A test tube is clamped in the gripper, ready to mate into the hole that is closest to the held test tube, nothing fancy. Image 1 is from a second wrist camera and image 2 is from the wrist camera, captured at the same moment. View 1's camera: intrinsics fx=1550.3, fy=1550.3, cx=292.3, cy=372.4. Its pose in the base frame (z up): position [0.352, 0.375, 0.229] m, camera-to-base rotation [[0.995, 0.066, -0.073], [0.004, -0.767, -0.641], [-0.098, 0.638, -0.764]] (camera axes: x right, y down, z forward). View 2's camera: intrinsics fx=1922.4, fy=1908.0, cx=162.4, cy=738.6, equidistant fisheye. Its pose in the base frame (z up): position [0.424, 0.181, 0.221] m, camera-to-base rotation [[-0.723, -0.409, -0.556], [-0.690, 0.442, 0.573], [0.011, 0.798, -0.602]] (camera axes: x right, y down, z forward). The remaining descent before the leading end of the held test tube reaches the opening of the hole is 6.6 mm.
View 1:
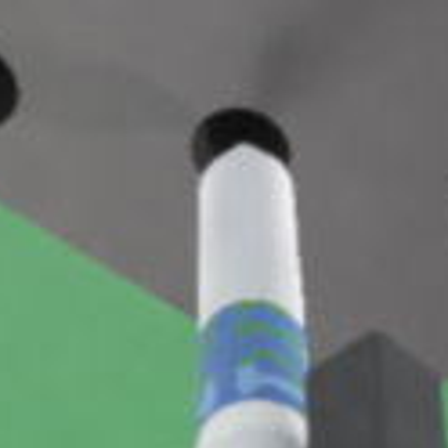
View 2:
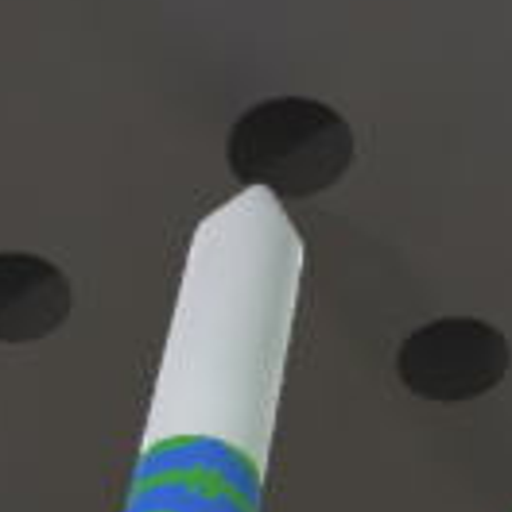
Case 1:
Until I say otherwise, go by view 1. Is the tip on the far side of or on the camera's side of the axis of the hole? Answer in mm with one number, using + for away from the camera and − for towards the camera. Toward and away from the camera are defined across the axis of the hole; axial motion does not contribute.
-4
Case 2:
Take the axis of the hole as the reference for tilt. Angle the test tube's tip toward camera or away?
toward
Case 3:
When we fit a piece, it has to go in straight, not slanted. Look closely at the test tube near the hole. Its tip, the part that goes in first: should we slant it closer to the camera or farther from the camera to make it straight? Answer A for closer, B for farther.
A
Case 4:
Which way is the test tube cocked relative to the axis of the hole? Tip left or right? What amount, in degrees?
7° left
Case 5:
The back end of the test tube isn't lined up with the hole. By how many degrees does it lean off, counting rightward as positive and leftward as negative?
+7°
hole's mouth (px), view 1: [240, 151]
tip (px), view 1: [244, 154]
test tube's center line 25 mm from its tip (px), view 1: [248, 247]
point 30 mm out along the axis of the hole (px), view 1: [210, 278]
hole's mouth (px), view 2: [290, 148]
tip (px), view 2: [259, 195]
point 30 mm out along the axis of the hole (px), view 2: [307, 320]
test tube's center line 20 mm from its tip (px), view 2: [235, 305]
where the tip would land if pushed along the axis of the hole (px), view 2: [256, 160]
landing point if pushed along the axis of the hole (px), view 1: [250, 129]
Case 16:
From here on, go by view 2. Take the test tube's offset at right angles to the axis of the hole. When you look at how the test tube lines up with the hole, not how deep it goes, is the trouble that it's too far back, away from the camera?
Yes
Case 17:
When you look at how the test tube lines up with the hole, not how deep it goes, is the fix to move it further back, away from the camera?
No
